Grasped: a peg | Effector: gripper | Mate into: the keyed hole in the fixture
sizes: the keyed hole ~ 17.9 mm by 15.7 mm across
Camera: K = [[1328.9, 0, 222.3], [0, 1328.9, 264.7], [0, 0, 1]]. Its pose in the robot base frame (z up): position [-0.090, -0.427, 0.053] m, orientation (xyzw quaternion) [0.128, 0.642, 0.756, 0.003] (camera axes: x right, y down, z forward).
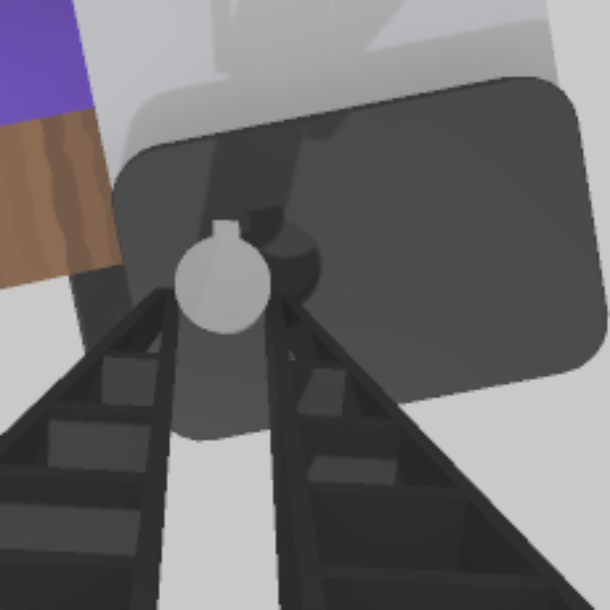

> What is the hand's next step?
Tilt the peg's back end 12° toward the bottom of the picture, pivoting on its tip. Twist it 14° anticlockwise, as seen from its back end. Shift the peg 8.5 mm to the right and 4.5 mm toward the top of the picture. Then guide it straight in.

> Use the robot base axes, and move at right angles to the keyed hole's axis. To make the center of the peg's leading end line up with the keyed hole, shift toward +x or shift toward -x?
-x

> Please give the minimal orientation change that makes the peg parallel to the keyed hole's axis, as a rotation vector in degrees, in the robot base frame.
[-12, 2, 0]

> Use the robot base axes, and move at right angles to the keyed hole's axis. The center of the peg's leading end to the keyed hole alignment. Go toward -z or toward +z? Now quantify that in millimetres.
2.8 mm -z
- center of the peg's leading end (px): (227, 294)
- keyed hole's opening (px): (275, 266)
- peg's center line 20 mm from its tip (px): (225, 289)
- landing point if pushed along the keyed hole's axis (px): (226, 291)
